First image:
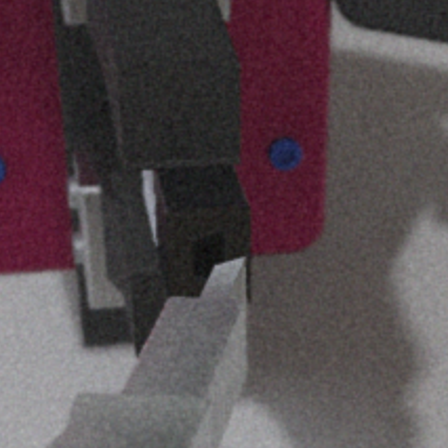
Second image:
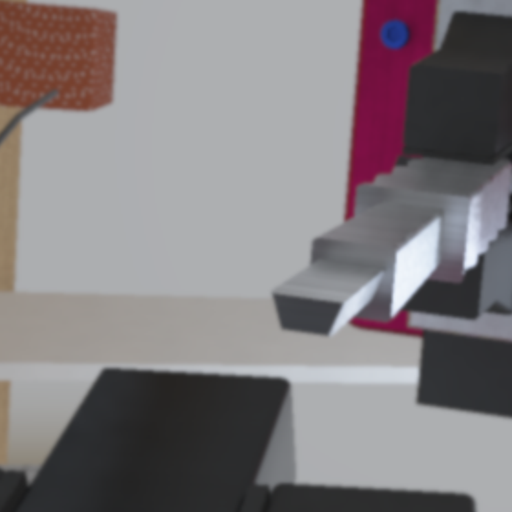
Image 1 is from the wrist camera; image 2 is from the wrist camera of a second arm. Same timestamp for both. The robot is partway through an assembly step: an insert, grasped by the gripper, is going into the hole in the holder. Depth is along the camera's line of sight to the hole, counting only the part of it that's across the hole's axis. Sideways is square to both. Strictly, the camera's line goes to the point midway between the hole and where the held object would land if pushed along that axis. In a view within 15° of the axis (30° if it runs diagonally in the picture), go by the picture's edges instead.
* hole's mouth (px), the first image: (210, 259)
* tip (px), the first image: (231, 284)
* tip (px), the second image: (306, 315)
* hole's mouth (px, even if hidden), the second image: (200, 426)
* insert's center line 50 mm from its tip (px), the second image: (451, 200)
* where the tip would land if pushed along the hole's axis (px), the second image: (265, 427)
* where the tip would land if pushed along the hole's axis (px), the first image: (212, 223)
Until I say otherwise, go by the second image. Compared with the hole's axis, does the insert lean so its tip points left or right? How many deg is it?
left, 13.2 degrees
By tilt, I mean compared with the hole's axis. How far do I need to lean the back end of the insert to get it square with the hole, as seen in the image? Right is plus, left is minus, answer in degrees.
-13.2°
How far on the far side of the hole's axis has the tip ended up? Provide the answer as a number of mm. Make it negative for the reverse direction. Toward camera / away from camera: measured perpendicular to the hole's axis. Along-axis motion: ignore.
-2
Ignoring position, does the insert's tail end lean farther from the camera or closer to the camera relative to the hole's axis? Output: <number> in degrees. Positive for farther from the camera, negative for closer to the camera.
15.3
